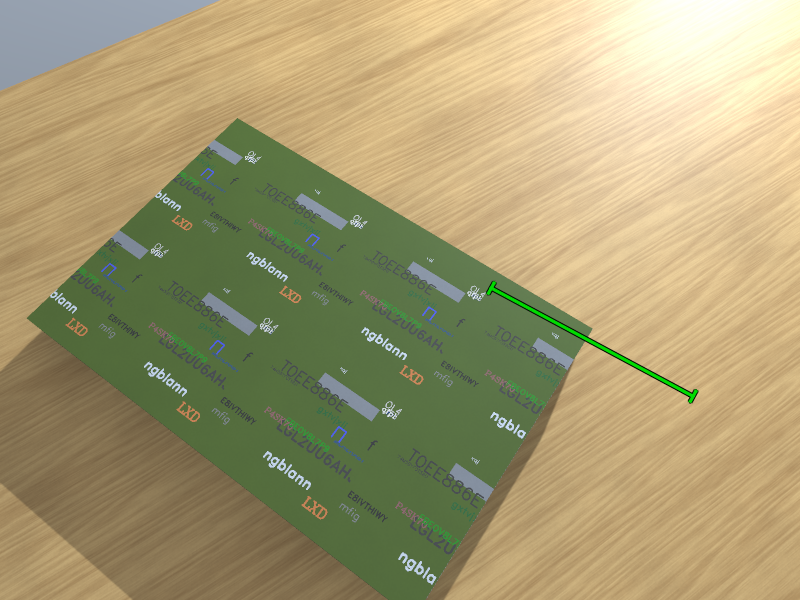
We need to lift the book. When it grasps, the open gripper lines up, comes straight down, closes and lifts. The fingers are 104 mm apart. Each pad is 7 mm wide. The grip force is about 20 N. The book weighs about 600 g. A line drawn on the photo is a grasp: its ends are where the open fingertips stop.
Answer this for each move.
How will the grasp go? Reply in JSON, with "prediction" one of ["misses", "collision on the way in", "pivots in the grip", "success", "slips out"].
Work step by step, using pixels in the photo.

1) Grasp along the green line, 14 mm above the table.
Open fingertips: (491, 288) and (693, 396)
Way in: a finger hits the book at (487, 282).
Answer: {"prediction": "collision on the way in"}
